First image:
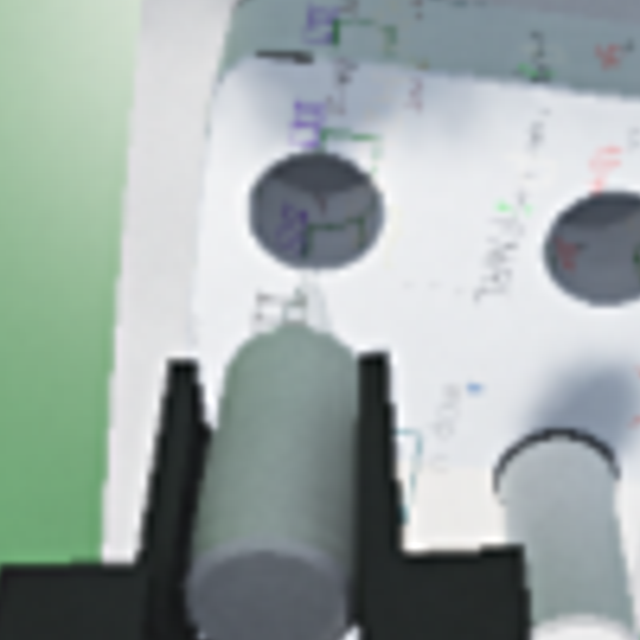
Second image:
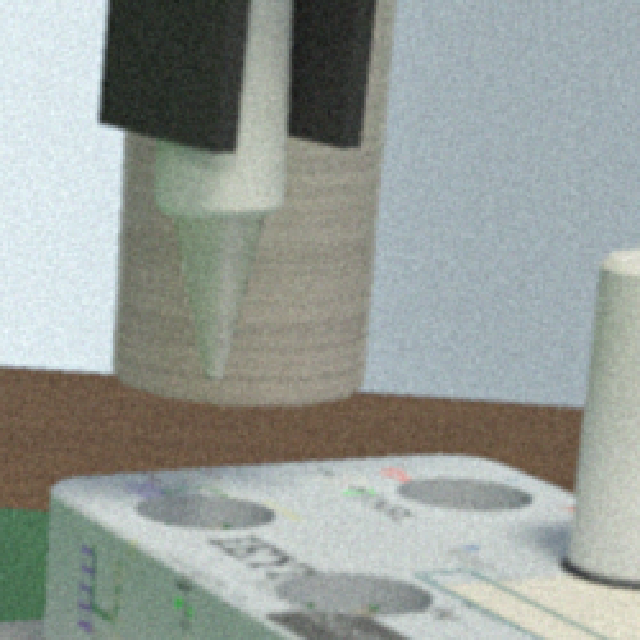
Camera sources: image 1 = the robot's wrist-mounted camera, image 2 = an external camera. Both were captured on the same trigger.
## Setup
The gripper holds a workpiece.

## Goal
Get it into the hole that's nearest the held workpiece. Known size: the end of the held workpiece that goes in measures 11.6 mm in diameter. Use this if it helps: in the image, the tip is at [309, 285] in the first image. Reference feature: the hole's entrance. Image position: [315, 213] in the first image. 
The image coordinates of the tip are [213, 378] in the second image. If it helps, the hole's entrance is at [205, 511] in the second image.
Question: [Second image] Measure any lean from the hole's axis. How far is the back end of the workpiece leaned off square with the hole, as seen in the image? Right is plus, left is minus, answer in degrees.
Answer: -2°
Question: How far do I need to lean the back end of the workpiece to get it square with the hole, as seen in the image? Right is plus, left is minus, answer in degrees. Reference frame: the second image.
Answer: 2°
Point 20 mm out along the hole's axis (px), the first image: [307, 299]
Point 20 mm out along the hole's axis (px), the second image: [215, 356]
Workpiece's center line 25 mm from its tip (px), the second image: [219, 175]
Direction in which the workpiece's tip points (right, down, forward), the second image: [0.00, 0.96, 0.28]
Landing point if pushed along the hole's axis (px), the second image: [204, 511]
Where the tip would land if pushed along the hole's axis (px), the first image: [315, 212]
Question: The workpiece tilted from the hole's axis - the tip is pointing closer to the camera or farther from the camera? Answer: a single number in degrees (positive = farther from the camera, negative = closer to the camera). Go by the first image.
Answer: 2
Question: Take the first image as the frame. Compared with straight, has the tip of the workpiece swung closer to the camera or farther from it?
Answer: farther
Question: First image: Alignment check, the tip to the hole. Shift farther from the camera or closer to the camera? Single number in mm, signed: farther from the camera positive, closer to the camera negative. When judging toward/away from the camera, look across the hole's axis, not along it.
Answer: 0.1
